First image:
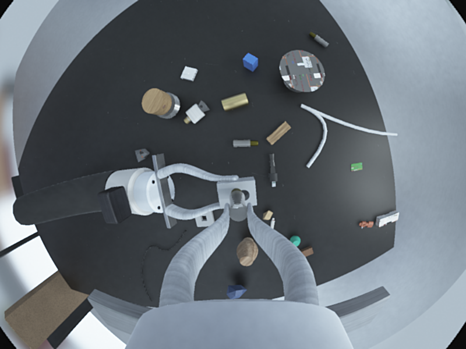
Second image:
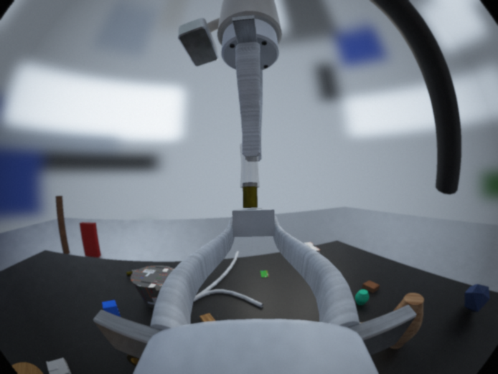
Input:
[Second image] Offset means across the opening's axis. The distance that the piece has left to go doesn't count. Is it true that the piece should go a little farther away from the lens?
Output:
Yes
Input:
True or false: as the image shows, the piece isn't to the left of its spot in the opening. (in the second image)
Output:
False
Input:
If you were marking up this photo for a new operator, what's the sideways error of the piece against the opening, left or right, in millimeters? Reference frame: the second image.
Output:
Left, 3.3 mm
